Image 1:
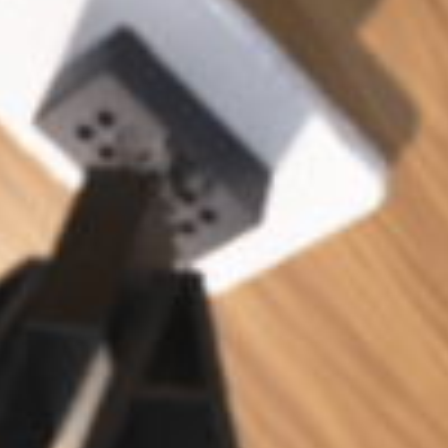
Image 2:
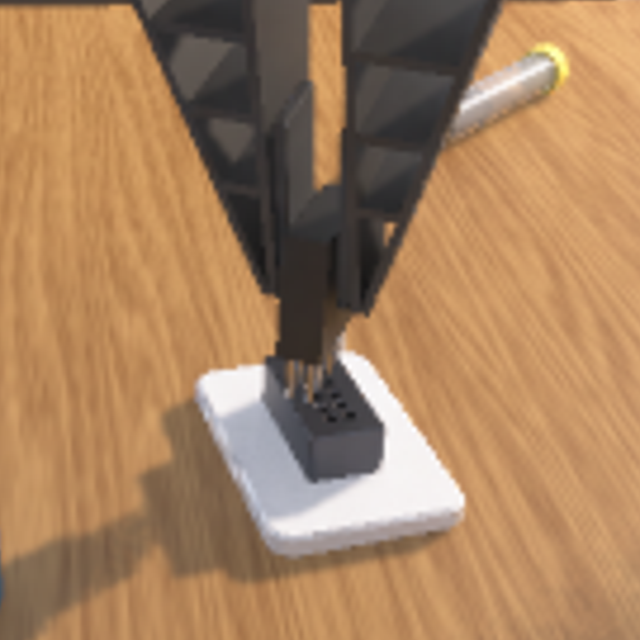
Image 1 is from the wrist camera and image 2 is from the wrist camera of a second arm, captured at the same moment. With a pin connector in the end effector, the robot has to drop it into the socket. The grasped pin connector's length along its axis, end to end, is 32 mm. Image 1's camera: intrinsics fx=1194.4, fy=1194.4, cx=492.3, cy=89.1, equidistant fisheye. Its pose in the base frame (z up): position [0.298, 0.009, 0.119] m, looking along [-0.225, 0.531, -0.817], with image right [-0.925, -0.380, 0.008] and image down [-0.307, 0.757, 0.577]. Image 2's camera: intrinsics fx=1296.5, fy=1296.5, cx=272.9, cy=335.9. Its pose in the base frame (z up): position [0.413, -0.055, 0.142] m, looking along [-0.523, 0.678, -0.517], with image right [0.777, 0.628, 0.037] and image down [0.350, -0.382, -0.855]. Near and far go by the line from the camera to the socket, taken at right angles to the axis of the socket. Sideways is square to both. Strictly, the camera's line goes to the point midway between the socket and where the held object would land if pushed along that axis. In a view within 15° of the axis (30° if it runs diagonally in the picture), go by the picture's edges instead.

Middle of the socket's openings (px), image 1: [147, 175]
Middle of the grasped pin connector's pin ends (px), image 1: [153, 193]
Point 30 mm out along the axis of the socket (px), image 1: [85, 366]
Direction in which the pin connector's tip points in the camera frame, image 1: [0.01, -0.58, 0.82]
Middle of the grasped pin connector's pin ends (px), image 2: [315, 372]
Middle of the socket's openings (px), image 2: [322, 389]
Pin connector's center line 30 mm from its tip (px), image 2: [327, 220]
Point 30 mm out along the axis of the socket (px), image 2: [332, 239]
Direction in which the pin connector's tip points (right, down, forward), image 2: [-0.05, 0.85, 0.52]
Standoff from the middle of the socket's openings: 3.3 mm
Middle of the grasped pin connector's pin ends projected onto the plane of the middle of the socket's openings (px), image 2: [314, 388]
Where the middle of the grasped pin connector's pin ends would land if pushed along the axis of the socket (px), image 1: [159, 175]
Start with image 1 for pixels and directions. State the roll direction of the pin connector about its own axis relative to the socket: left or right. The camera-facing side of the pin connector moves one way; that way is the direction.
Right
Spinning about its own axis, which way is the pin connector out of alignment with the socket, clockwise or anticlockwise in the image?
It's out clockwise.
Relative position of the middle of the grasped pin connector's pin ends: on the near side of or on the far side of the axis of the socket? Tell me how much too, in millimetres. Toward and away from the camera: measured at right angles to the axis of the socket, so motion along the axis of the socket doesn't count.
Near side, 0.7 mm
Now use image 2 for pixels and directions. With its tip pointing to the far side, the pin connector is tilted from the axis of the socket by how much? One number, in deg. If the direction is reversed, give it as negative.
0
